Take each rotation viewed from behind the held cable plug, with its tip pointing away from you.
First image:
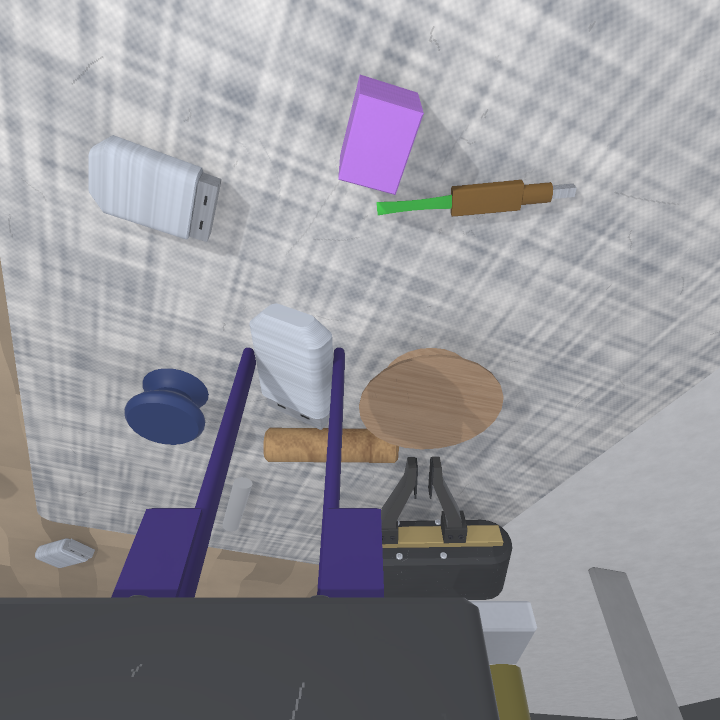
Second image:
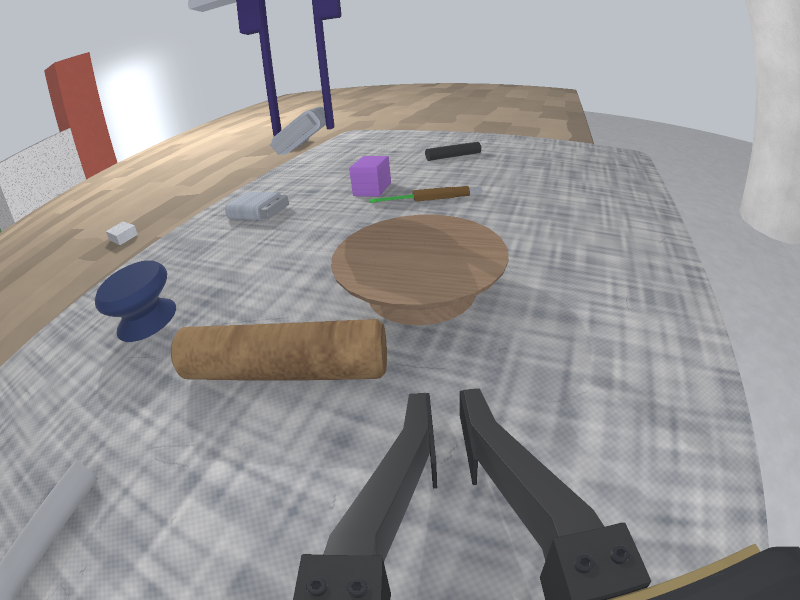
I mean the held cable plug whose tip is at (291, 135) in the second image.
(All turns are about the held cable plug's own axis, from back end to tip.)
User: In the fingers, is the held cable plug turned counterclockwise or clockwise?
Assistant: clockwise
